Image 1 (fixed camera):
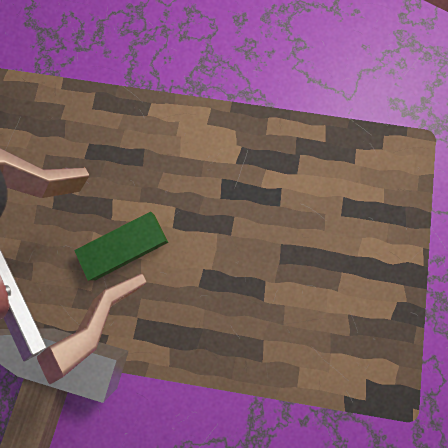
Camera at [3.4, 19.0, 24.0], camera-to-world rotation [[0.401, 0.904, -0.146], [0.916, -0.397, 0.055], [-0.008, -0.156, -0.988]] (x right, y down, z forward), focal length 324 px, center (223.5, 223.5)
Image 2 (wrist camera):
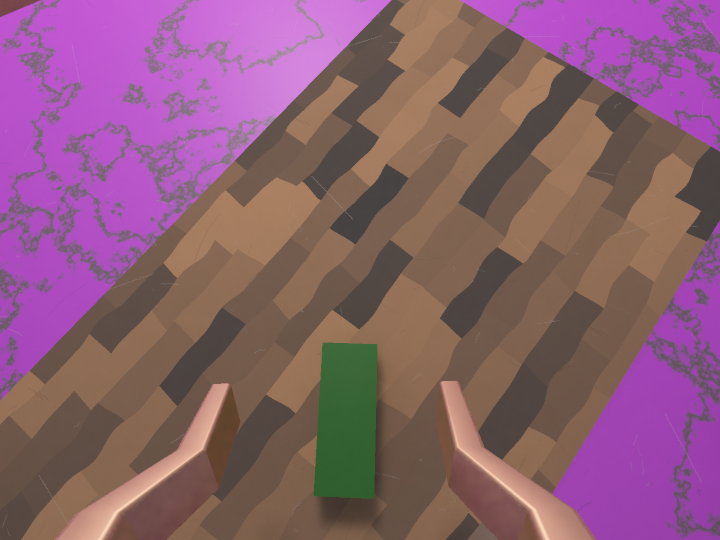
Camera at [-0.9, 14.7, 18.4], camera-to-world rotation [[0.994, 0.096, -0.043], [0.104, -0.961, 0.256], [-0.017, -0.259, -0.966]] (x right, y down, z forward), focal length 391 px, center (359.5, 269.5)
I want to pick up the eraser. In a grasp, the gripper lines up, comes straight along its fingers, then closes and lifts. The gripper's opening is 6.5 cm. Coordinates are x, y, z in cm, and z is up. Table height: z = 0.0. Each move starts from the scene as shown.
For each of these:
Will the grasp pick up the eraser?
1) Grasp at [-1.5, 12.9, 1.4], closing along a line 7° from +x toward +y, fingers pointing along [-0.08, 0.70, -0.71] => Yes
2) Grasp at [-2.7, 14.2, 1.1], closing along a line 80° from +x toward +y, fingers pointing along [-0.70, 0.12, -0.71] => No
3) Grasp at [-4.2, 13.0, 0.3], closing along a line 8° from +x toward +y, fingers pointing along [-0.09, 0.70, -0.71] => No
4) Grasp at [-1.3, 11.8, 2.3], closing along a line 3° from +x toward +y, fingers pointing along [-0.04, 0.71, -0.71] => No
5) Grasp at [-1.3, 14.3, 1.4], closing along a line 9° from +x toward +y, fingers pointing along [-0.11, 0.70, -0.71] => Yes
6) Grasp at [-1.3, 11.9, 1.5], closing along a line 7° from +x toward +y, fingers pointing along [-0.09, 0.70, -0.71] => Yes
